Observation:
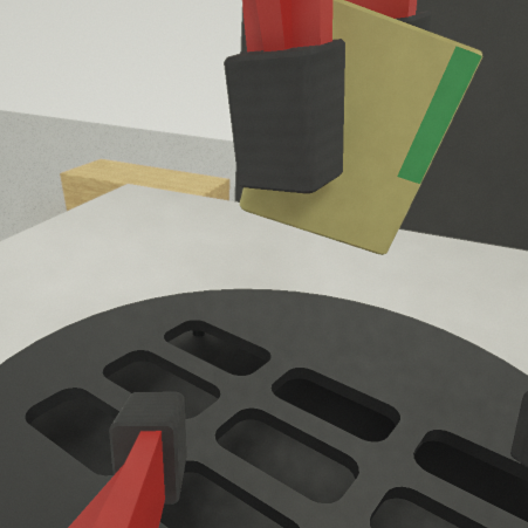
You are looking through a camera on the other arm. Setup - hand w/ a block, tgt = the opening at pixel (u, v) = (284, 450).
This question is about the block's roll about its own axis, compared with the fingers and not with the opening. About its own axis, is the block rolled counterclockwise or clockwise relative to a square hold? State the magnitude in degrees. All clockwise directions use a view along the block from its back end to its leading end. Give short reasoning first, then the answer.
Across its leading end, its midline runs from (242, 202) to (381, 247)
Square in the fingers, that would run from (254, 197) to (377, 256)
So it's rolled about 29° counterclockwise
Final answer: 29 deg counterclockwise

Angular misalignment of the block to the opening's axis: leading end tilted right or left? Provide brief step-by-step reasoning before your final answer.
Leading end at (312, 225)
30 mm back along its center line: (382, 35)
If it were straight, that would be at (342, 26)
The difference has a component of 41.7 px right
At about 6.52 px/mm, that's 41.7 / 6.52 = 6.4 mm
Its back end leans asin(6.4 / 30) = 12° that way, so its leading end points left
Final answer: Left

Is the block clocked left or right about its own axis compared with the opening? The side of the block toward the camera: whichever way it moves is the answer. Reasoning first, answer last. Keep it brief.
Across its leading end, its midline runs from (242, 202) to (381, 247)
Matched to the opening, that would run from (255, 196) to (376, 257)
So it's rolled about 31° right
Final answer: Right

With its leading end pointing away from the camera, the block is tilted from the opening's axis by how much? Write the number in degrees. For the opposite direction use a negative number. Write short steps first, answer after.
If it were straight, the block would be seen about 72° from end-on
It's seen about 76° from end-on
Its back end leans 76 - 72 = 4° farther from the camera, so its leading end points closer to the camera
Final answer: -4

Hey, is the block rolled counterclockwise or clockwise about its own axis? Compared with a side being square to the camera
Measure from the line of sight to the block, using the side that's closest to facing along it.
Counterclockwise

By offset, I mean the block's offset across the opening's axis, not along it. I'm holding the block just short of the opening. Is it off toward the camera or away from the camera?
It's off away from the camera.

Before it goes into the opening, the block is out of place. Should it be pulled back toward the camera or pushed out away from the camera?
Pulled back
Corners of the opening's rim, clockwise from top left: (206, 437), (248, 402), (366, 464), (330, 511)
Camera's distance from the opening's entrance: 11.7 cm
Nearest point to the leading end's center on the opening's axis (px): (318, 245)
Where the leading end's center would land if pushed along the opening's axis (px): (283, 422)
